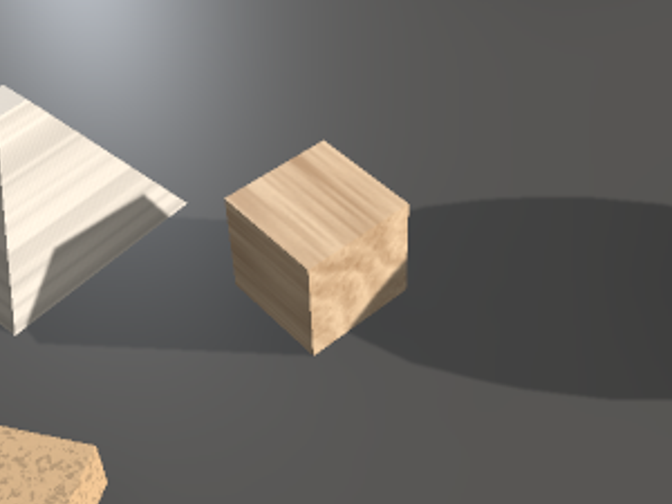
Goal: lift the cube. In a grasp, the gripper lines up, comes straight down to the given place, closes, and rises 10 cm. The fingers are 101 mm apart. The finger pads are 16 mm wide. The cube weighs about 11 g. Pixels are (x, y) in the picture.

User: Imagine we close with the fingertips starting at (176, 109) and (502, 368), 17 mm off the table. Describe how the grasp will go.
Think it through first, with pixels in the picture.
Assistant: Way in: clear.
The fingers overlap it by 9 mm from their tips.
Width at the pads: 25 mm
Once gripped, the pads press on it head-on.
Weight: about 11 g
Center of mass: (318, 245), 2 mm horizontally from the middle of where it's gripped
The pads can hold that.
Answer: It's held firmly, and lifts cleanly.
